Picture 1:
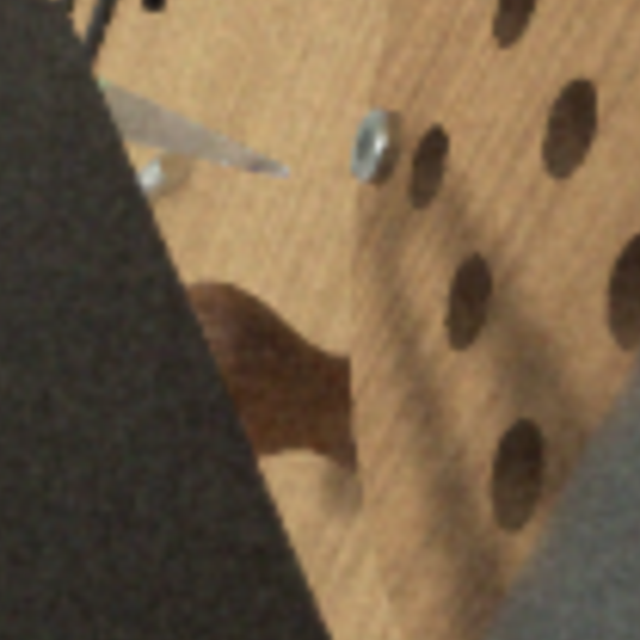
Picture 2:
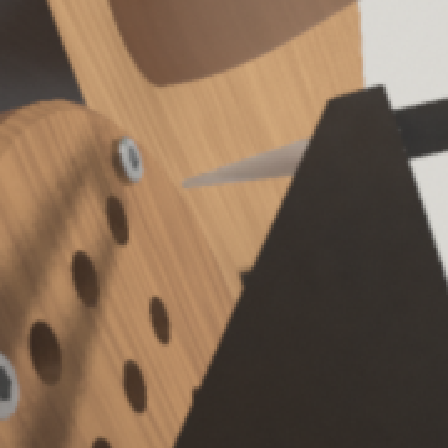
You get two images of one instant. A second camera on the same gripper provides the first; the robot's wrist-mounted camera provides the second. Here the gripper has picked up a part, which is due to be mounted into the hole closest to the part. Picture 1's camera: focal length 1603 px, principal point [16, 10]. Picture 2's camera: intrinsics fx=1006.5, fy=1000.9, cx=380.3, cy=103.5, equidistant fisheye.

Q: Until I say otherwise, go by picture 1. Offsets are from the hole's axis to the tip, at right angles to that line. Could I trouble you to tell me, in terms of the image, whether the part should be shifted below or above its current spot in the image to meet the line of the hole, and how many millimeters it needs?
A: Above, 3.4 mm

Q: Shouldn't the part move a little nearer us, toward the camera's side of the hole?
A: Yes

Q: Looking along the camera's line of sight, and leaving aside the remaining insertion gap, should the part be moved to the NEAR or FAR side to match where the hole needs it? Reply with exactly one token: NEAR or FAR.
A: NEAR

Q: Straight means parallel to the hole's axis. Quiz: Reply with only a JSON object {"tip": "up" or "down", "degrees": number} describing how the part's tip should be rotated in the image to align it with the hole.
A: {"tip": "up", "degrees": 5}

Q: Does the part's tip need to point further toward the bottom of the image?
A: No
